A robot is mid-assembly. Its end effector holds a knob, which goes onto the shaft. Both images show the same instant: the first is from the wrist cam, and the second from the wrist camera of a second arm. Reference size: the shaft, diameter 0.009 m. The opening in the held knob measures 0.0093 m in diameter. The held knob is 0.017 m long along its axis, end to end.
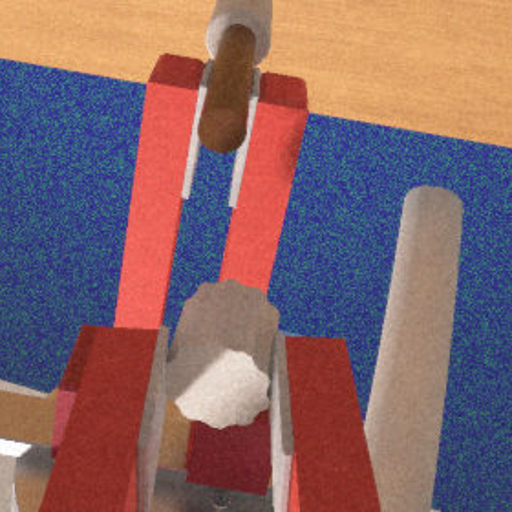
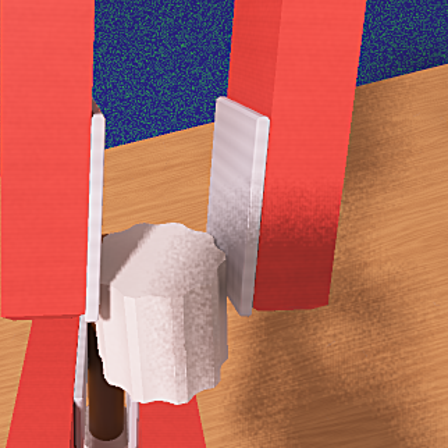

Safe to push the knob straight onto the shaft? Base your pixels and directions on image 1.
Not yet. Tilt the knob's tail end 5 degrees to the right, pivoting on its leading end. Shift the knob 6 mm to the left and 39 mm toward the viewer. Then push it straight on.
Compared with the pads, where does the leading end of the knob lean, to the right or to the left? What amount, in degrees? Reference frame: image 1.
Right, 8 degrees
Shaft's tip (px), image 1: (221, 131)
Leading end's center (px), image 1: (231, 319)
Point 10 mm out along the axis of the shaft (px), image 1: (217, 157)
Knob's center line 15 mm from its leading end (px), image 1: (217, 378)
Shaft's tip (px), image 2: (106, 244)
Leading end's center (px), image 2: (162, 352)
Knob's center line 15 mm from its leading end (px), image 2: (156, 267)
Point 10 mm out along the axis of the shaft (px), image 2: (107, 203)
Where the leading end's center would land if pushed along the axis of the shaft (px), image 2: (161, 372)
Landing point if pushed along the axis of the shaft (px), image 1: (232, 306)
